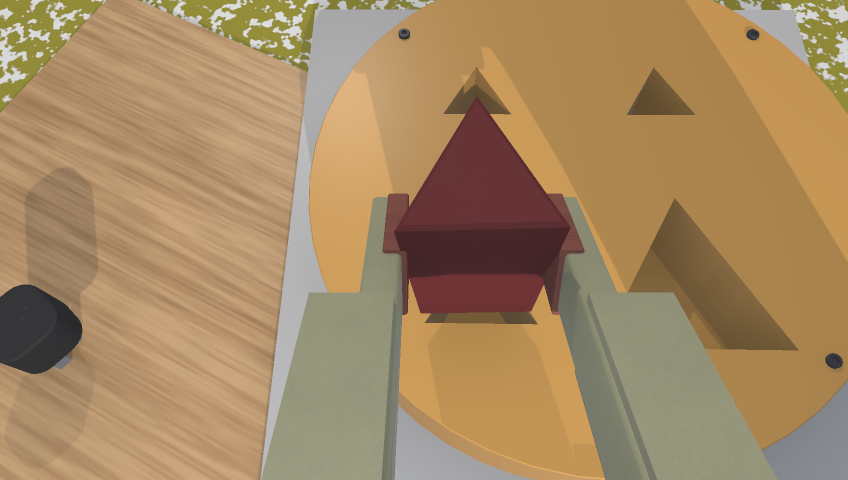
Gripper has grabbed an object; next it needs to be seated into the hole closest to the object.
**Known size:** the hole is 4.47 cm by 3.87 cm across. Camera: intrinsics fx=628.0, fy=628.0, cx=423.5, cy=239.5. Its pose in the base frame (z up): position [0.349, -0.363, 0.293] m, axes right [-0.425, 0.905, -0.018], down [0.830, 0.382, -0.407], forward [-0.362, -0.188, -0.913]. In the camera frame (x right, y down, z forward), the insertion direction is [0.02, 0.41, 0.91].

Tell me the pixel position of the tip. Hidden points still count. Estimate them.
(474, 282)
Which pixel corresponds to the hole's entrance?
(480, 292)
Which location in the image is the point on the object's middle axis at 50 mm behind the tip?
(476, 241)
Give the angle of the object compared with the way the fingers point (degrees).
51°
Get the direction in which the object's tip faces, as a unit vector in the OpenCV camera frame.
[0.06, 0.32, 0.95]
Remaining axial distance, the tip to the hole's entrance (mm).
11.1 mm
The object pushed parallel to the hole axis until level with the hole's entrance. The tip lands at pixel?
(473, 292)
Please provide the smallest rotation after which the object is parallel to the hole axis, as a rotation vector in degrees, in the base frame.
[0, -6, 0]
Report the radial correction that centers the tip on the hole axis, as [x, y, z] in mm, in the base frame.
[-1.1, 2.8, 0.0]
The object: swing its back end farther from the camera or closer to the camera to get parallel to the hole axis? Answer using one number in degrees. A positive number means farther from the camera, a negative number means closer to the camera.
6
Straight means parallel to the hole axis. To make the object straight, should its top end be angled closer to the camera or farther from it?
It should be angled farther from the camera.
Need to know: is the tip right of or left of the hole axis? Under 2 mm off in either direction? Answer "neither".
left
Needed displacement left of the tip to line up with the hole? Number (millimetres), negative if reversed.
-3.0
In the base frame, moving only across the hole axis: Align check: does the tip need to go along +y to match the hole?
yes
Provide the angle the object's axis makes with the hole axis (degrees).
6°
